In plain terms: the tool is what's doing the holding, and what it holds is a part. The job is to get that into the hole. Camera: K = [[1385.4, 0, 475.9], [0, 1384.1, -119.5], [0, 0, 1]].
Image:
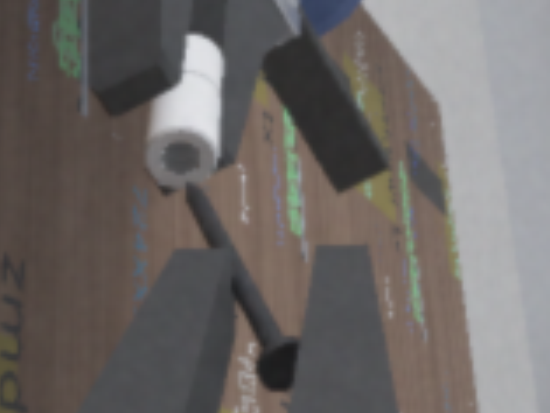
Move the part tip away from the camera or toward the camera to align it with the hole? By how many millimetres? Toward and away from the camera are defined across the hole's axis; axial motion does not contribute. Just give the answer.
3.0 mm away
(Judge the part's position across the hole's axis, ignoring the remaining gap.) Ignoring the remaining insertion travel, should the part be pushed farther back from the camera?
Yes.
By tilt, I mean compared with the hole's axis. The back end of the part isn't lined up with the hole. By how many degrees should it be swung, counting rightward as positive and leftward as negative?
-16°
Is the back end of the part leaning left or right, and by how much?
Right, 16°
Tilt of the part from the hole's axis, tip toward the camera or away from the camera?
Away
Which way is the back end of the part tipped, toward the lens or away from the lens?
Toward the lens
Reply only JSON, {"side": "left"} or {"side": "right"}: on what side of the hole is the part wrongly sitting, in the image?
{"side": "right"}
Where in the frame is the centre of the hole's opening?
(180, 159)
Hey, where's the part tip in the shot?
(187, 182)
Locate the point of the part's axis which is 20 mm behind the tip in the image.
(240, 281)
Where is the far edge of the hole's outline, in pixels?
(179, 175)
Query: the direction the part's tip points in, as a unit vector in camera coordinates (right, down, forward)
[-0.43, -0.28, 0.86]
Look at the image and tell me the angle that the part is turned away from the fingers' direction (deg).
25
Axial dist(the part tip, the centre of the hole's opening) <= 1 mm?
No
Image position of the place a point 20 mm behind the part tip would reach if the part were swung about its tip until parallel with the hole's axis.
(178, 300)
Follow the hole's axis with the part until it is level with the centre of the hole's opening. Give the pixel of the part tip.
(191, 136)
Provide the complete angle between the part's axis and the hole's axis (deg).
17
